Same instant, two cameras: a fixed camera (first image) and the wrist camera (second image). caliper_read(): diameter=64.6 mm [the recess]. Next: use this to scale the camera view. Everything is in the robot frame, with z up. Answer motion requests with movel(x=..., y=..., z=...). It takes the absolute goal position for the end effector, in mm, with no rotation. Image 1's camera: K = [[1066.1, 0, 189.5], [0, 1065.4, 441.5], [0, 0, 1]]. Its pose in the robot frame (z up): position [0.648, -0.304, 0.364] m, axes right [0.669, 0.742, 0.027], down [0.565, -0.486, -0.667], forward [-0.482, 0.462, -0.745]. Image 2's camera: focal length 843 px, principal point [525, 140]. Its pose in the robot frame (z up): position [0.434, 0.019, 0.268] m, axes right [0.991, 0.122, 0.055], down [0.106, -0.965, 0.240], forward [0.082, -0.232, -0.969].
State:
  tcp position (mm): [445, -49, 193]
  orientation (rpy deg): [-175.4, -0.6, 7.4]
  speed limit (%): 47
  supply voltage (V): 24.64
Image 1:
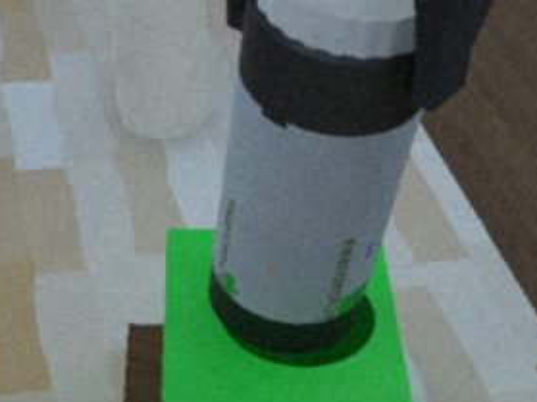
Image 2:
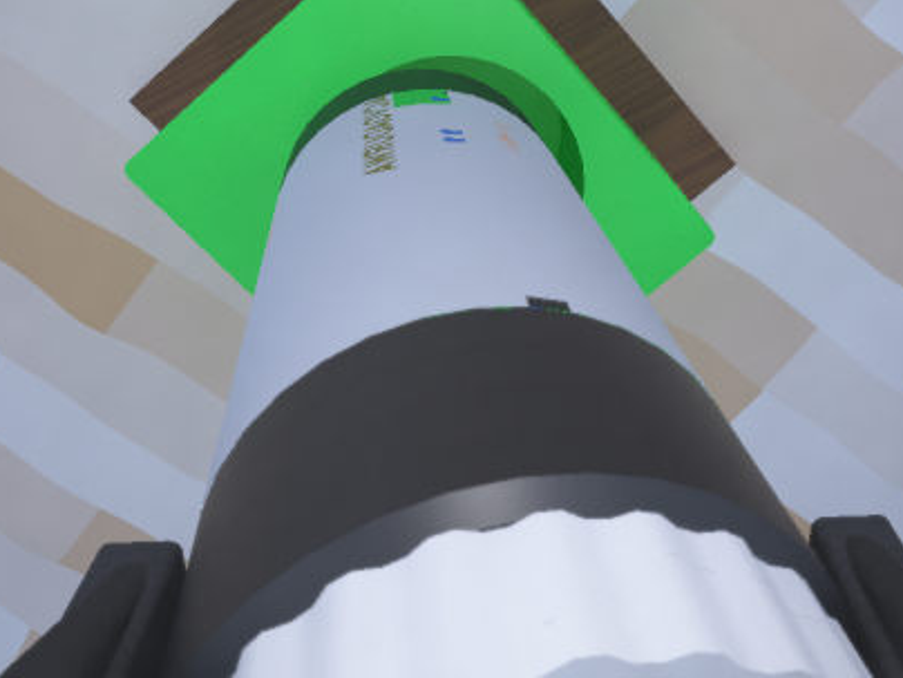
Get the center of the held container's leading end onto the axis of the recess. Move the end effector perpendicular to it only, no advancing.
movel(x=452, y=-48, z=193)
